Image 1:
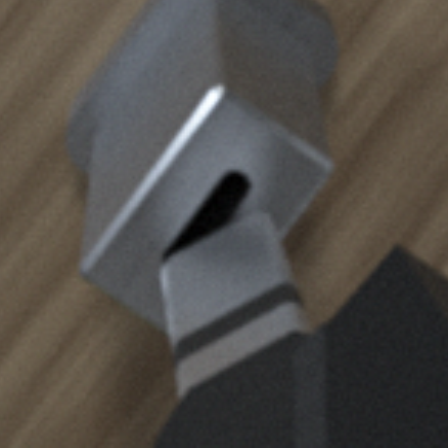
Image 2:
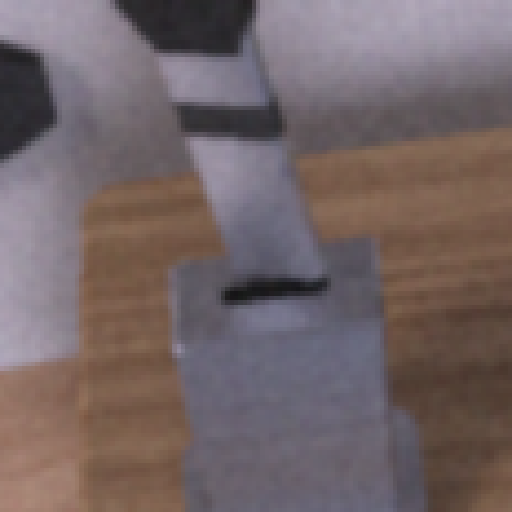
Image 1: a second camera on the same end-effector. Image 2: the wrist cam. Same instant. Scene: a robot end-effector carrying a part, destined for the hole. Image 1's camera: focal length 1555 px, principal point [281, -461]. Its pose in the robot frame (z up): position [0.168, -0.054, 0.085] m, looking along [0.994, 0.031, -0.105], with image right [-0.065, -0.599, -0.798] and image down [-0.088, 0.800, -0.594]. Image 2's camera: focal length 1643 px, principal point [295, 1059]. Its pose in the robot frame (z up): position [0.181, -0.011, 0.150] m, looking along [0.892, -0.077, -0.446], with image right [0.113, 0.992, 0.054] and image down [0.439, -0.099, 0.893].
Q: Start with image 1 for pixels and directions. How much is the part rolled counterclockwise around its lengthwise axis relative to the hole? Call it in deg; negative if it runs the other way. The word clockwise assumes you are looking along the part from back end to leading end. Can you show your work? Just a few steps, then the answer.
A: Across its leading end, its midline runs from [163, 277] to [272, 218]
Matched to the hole, that would run from [182, 300] to [253, 195]
So it's rolled about 29° clockwise
=> -29
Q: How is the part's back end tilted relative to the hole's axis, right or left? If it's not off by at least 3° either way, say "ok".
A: right
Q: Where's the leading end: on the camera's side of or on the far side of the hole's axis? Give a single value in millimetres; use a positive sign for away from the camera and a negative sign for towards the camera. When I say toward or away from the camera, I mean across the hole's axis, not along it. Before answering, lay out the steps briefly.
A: Image 1: leading end at [218, 247], hole at [206, 222]
Image 2: leading end at [279, 266], hole at [274, 289]
Let g be the gap along the axis, d the offset away from image 1's camera, and s the offset to the right in image 1
s ≈ 0.6 mm
In image 1 it looks 1.4 mm out along the axis: 0.48 g + 0.88 d - 0.01 s = 1.4
In image 2 it looks 1.3 mm out along the axis: 0.78 g + 0.36 d + 0.5 s = 1.3
Solving: g = 0.7 mm, d = 1.2 mm
=> 1.2
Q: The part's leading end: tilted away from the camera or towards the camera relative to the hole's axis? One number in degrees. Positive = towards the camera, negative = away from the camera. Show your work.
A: If it were straight, the part would be seen about 29° from end-on
It's seen about 22° from end-on
Its back end leans 29 - 22 = 7° towards the camera, so its leading end points away from the camera
=> -7
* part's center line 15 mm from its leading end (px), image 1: [247, 368]
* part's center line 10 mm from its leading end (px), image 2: [235, 133]
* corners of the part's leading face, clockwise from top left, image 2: [239, 251], [331, 262], [321, 281], [229, 271]
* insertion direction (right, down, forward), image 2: [0.11, 0.44, 0.89]
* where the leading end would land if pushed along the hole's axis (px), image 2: [281, 276]
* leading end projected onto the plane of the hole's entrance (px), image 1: [217, 240]
